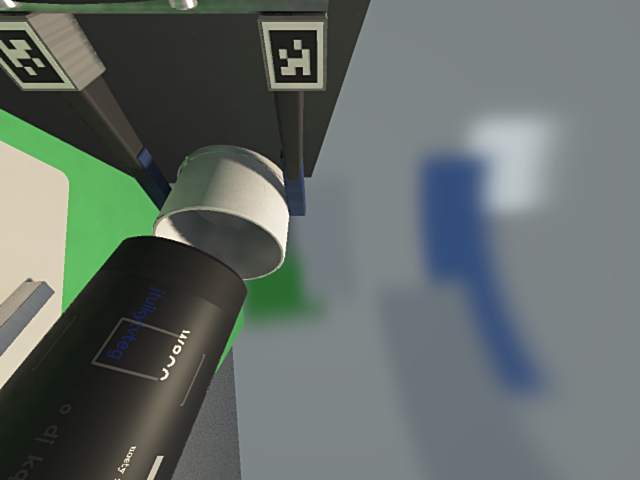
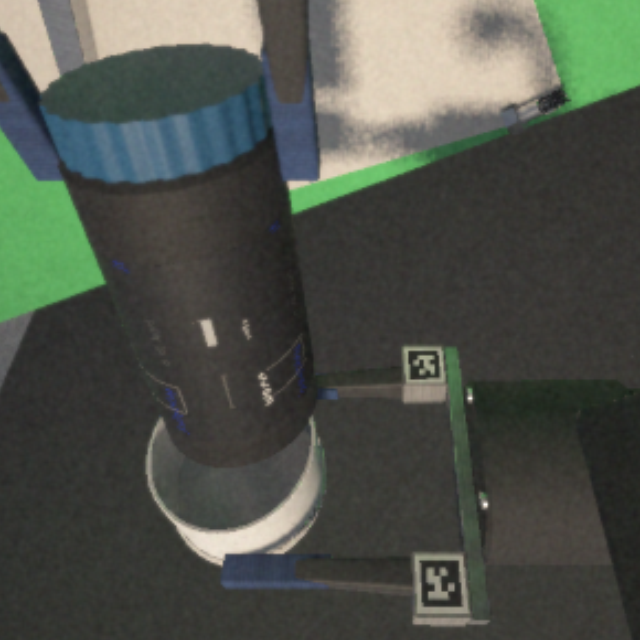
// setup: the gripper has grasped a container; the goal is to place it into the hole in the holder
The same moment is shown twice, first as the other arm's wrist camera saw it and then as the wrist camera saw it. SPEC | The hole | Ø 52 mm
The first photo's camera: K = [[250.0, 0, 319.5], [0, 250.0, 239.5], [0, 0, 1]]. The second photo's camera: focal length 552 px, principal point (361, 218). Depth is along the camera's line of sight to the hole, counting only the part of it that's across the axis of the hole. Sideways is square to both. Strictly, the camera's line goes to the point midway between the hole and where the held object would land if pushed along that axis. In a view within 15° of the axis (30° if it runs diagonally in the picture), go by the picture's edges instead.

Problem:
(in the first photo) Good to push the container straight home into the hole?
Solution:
Not yet. Swing the container's back end 10 degrees to the right and 7 degrees toward the viewer, pivoting on its leading end. Move the container 9.4 mm to the right. Then push it straight in.
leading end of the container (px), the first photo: (190, 269)
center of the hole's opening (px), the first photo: (222, 251)
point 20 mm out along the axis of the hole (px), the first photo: (209, 293)
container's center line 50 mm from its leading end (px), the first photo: (101, 423)
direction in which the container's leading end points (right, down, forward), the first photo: [0.21, -0.80, 0.57]
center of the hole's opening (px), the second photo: (232, 441)
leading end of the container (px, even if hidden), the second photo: (243, 401)
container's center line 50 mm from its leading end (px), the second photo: (212, 284)
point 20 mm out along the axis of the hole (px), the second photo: (219, 415)
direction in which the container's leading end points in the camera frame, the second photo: [0.05, 0.82, 0.57]
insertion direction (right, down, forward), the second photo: [0.02, 0.68, 0.73]
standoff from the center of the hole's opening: 12.2 mm
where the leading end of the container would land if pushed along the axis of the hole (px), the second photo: (250, 417)
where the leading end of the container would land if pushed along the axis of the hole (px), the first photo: (199, 244)
